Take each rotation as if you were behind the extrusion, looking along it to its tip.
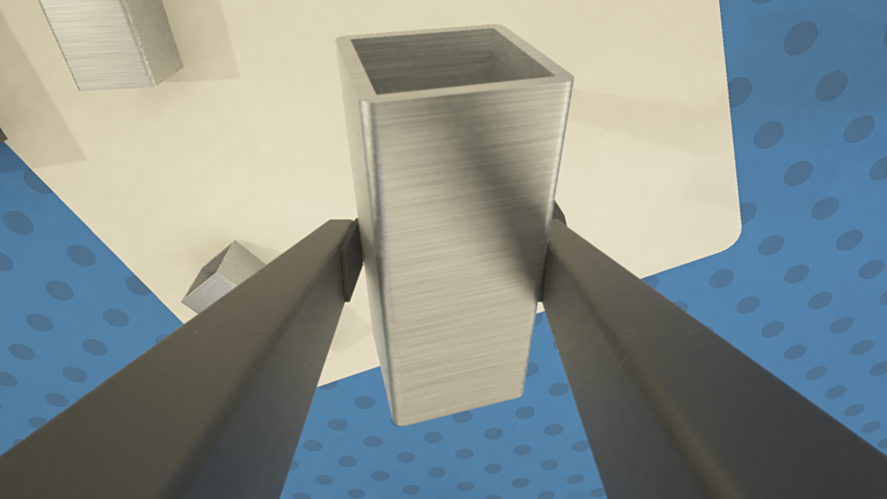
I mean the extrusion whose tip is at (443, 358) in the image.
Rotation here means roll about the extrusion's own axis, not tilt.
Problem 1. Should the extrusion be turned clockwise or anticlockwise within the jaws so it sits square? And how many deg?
16 deg clockwise
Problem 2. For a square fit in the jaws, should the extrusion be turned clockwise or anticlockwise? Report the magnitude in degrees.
16 deg clockwise
